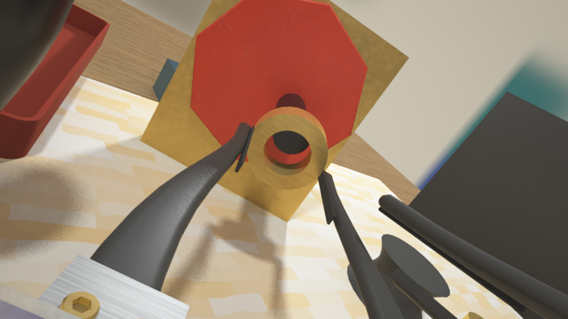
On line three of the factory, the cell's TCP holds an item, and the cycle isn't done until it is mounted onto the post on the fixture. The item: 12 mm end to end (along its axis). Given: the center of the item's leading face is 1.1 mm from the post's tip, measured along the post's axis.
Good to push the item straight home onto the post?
Not yet. Tilt the item's rear end 3 degrees right, pivoting on its leading end. Shift the item 1.8 mm right and 3.0 mm closer to the camera. Then guide it straight on.
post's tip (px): (292, 136)
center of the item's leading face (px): (288, 143)
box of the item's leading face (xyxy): [251, 106, 326, 177]
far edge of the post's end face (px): (292, 154)
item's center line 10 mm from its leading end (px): (287, 151)
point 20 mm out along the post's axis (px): (293, 151)
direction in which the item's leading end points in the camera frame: [0.05, -0.38, 0.92]
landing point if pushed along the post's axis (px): (288, 142)
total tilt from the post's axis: 3 degrees
